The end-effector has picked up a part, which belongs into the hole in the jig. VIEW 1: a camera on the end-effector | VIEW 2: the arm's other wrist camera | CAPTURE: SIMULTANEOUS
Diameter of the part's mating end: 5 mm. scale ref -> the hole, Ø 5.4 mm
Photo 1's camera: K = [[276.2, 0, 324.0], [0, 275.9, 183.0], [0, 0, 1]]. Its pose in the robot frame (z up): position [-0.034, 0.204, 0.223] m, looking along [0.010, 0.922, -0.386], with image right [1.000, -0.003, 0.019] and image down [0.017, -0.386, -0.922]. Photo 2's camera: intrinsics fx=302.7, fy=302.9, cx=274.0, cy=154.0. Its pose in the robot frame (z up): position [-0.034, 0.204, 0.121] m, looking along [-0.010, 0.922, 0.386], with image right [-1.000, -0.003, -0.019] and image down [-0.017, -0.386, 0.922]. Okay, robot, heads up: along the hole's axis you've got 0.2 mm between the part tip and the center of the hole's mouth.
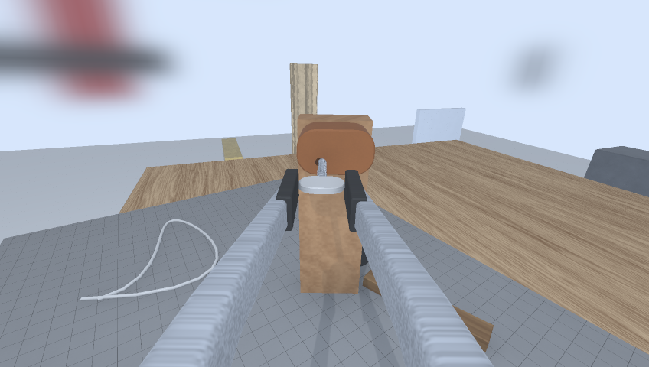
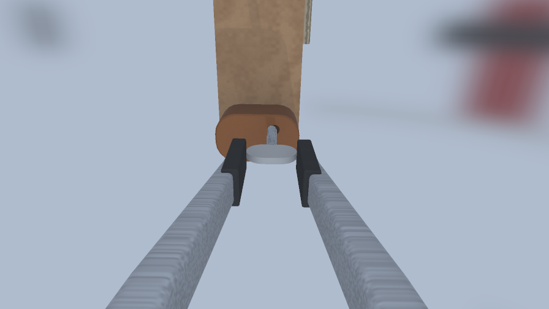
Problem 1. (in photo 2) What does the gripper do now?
Shift the part 1 mm right. Then slide it straight in.

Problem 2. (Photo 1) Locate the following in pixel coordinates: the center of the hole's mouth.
(319, 162)

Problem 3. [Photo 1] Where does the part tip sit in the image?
(322, 162)

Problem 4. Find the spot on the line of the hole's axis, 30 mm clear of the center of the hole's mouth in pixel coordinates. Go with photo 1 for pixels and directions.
(318, 181)

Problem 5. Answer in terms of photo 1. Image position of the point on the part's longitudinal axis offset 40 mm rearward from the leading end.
(321, 189)

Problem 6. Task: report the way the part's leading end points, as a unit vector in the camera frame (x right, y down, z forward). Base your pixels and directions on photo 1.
[0.00, -0.39, 0.92]

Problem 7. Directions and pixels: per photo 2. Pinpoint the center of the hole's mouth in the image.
(274, 129)

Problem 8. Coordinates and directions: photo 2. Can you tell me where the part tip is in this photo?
(271, 129)

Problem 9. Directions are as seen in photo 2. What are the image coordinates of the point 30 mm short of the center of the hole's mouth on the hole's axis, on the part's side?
(274, 150)

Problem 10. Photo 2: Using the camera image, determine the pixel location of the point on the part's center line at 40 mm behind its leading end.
(271, 159)

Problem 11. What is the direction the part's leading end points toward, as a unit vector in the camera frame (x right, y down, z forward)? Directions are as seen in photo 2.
[0.00, -0.39, 0.92]

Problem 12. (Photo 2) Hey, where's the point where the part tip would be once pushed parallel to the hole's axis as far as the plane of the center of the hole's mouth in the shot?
(271, 129)

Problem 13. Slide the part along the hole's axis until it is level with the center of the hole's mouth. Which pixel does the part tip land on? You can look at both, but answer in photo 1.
(322, 162)
